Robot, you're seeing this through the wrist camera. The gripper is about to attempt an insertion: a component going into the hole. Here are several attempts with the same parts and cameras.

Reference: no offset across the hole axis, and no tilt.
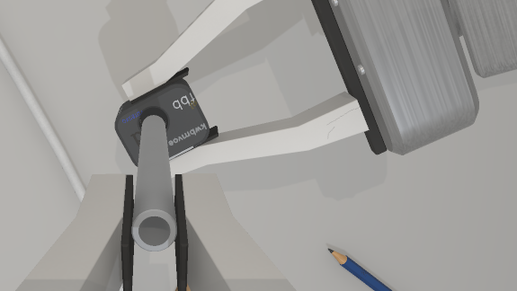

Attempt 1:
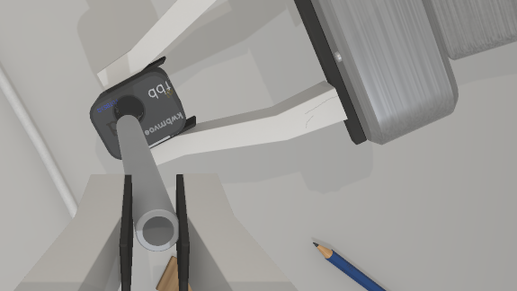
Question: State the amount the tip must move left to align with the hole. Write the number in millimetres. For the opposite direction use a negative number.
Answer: -0.1
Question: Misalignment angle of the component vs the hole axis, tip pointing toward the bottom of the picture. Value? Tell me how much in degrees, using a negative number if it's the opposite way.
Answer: -0.1
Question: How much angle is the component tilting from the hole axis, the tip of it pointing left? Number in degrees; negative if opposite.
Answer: +5.5

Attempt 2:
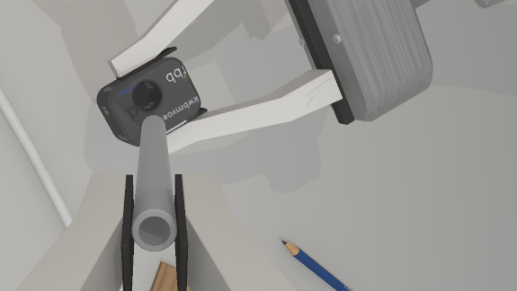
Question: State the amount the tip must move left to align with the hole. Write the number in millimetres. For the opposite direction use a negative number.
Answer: +0.2
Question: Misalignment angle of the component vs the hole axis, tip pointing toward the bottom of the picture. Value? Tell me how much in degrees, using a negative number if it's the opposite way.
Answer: -7.3
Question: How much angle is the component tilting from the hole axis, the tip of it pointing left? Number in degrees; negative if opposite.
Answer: -14.9

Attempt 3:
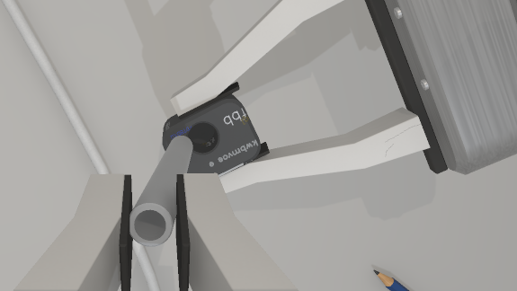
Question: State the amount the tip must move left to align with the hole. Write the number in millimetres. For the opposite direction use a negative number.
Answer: -10.5
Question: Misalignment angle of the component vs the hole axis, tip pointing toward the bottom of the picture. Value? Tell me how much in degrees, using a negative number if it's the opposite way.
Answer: +3.1
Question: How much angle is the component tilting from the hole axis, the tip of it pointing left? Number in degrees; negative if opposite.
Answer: -4.1

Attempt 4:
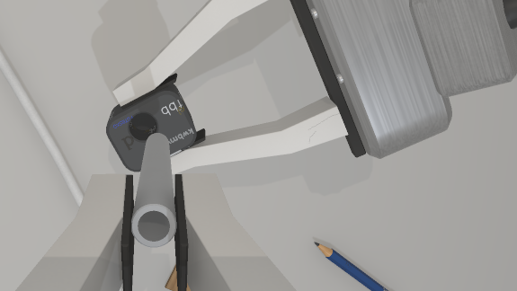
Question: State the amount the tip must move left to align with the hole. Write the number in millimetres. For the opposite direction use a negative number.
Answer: +7.4
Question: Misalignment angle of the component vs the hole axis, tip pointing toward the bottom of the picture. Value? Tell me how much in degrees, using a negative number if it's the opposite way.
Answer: +6.1
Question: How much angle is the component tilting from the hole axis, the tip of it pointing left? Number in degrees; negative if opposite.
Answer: -0.9

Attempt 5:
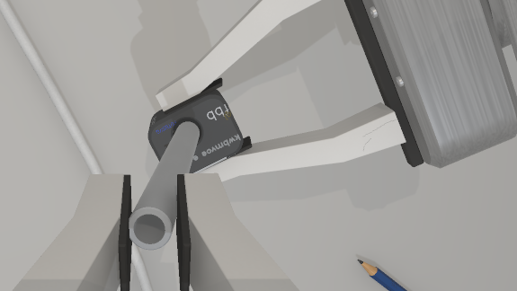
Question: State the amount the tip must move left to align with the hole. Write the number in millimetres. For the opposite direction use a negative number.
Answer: 0.0
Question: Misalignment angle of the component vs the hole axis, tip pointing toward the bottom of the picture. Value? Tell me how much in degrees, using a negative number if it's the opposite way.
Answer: +1.1
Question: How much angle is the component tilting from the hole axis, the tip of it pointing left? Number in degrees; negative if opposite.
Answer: -5.5

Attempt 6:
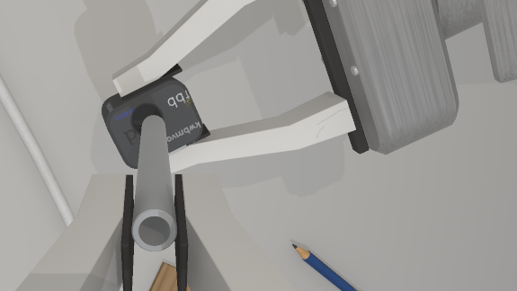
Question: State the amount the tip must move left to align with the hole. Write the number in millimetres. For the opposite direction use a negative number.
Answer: +2.8
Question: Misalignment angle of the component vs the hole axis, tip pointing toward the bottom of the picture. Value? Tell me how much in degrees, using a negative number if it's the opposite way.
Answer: +0.8
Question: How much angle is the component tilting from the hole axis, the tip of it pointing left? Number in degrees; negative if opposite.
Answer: -8.8
